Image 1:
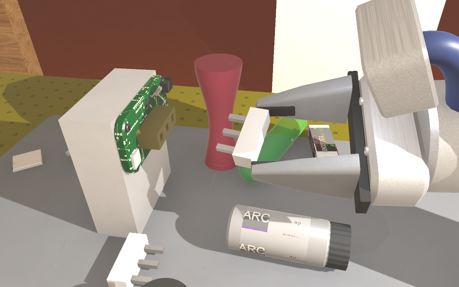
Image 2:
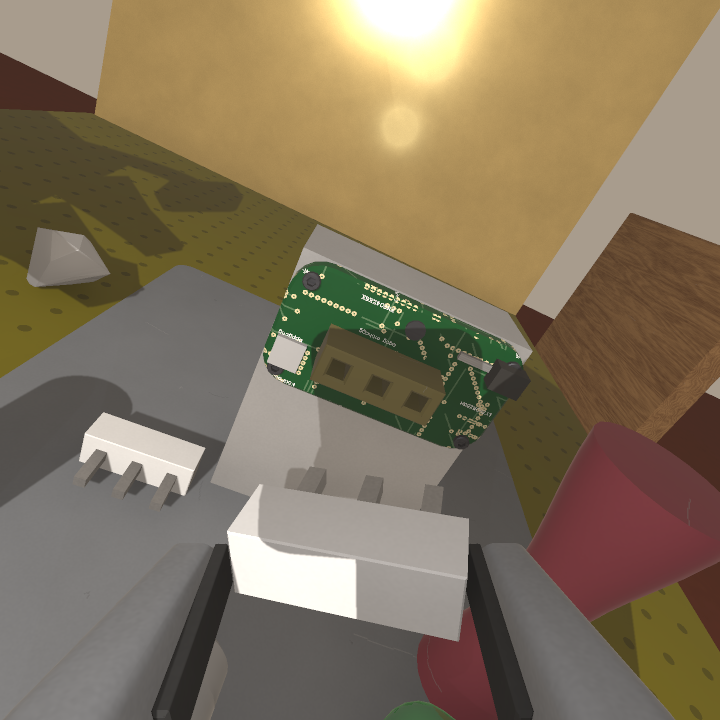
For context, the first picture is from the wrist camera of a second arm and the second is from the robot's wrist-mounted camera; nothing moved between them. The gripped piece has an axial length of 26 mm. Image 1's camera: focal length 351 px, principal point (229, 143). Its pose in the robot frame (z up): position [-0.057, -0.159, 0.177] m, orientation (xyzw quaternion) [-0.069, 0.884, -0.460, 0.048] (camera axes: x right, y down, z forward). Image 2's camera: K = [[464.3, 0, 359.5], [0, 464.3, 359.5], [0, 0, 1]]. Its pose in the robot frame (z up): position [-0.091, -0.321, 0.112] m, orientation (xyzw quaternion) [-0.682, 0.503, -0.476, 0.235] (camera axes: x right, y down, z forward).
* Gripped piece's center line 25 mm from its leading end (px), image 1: (260, 138)

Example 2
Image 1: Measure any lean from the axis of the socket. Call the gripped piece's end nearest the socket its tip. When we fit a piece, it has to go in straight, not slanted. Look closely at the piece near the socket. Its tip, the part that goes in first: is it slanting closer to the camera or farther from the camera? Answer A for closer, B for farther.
B

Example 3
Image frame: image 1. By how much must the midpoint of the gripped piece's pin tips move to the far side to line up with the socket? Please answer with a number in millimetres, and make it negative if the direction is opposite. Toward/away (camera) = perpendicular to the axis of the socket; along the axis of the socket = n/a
0

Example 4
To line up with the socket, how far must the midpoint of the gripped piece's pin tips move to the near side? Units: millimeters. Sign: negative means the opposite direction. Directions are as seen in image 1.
0
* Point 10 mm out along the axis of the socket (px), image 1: (182, 128)
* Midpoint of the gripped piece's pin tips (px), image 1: (223, 131)
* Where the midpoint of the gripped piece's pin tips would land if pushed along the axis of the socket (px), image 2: (376, 387)

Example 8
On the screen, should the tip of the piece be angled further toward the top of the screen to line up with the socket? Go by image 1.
No

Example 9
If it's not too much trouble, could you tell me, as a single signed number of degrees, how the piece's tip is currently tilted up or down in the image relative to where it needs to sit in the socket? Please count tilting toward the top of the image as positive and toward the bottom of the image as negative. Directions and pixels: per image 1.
+7°

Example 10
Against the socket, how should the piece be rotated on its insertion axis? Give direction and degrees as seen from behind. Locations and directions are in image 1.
Clockwise 25°

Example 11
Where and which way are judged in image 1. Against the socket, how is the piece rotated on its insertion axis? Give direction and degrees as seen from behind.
Anticlockwise 25°
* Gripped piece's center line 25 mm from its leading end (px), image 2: (341, 581)
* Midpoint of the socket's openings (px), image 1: (167, 127)
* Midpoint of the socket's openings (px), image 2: (377, 387)
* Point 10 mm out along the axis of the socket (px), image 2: (377, 407)
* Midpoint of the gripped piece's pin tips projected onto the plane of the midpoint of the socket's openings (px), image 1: (167, 127)
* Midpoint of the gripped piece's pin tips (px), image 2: (374, 483)

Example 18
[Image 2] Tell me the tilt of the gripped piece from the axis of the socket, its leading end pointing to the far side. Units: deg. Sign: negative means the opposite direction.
5

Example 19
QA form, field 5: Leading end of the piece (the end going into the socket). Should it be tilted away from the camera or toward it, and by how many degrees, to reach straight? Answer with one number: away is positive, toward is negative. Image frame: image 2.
-5°

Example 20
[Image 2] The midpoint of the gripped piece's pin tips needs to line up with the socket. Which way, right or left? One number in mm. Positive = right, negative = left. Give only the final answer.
0
